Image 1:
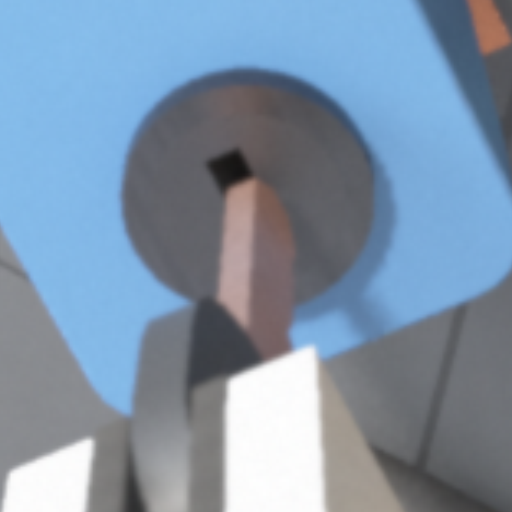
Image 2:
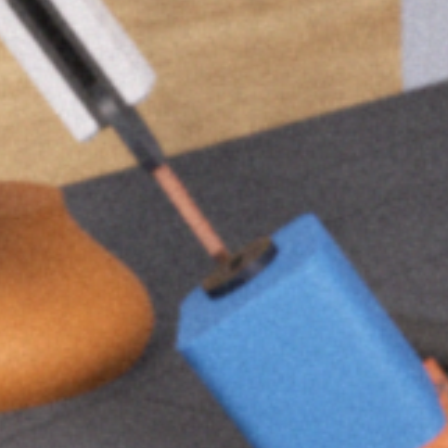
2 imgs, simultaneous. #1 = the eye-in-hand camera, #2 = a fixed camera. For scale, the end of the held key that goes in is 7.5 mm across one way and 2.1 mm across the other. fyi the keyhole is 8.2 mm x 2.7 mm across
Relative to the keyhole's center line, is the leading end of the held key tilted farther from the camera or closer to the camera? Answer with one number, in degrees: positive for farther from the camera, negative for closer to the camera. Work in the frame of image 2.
0

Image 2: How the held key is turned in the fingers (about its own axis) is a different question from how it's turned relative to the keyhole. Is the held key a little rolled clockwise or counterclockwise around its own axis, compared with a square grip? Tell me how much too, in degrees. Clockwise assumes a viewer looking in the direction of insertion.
0 deg

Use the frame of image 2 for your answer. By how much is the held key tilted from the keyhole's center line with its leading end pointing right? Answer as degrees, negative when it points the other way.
-1

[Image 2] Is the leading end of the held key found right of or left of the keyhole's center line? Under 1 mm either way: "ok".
left
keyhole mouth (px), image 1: (247, 202)
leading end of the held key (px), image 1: (267, 208)
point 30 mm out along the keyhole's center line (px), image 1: (243, 457)
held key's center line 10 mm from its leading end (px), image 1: (263, 284)
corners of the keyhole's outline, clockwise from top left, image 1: (204, 161), (239, 146), (290, 242), (255, 257)
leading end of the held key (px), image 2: (224, 259)
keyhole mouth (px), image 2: (236, 263)
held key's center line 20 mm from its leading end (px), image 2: (168, 180)
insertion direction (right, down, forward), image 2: [0.60, 0.78, 0.17]
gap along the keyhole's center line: 2.0 mm
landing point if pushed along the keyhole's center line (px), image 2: (230, 267)
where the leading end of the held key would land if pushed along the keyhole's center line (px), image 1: (267, 195)
